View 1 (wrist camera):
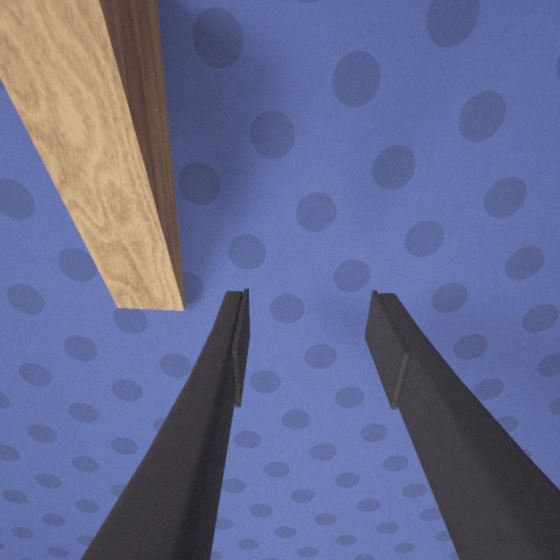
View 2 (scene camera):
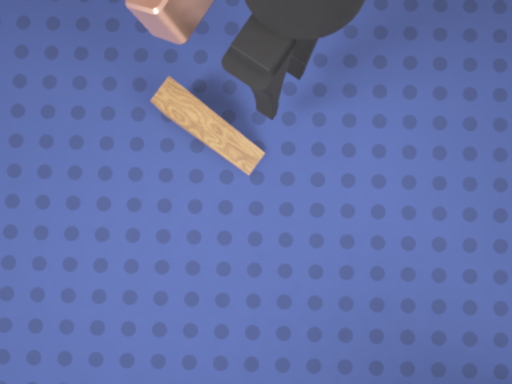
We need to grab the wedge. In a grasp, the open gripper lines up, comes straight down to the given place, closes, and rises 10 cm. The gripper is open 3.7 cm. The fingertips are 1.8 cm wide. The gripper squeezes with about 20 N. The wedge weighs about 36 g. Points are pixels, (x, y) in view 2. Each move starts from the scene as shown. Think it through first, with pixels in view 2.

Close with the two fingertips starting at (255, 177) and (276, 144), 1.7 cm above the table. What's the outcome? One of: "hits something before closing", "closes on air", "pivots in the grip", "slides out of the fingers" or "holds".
Way in: clear.
Between the pads: nothing. They close 1.3 cm short of it.
Answer: closes on air

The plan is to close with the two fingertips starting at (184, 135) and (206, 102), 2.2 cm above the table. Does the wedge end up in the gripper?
Way in: clear.
The fingers overlap it by 1.0 cm from their tips.
Width at the pads: 2.6 cm
Once gripped, the pads press on it head-on.
Weight: about 36 g
Center of mass: (200, 121), 0.3 cm horizontally from the middle of where it's gripped
The pads can hold that.
Answer: Yes

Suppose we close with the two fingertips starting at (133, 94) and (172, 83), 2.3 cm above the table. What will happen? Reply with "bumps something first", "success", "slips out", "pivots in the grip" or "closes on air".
Way in: a finger hits the wedge at (168, 80).
Answer: bumps something first

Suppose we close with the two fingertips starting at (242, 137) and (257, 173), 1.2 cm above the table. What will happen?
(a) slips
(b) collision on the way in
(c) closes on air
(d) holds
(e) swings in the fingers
Way in: a finger hits the wedge at (232, 134).
Answer: b
